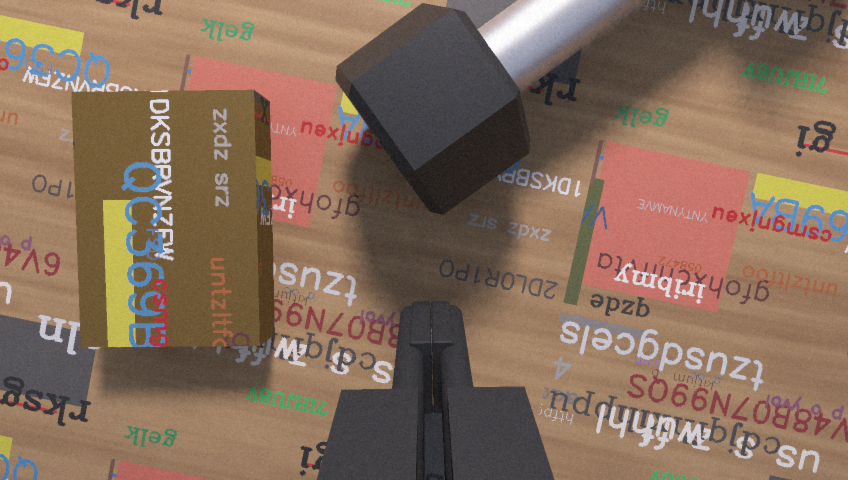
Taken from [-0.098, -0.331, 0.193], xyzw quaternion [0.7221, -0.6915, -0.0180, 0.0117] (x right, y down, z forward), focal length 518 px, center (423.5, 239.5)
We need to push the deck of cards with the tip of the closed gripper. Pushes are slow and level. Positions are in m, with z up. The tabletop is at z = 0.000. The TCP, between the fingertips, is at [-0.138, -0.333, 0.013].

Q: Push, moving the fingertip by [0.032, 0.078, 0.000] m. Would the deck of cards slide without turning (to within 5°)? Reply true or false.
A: true

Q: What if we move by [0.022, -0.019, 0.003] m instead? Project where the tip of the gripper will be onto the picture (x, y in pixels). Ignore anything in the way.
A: [490, 274]
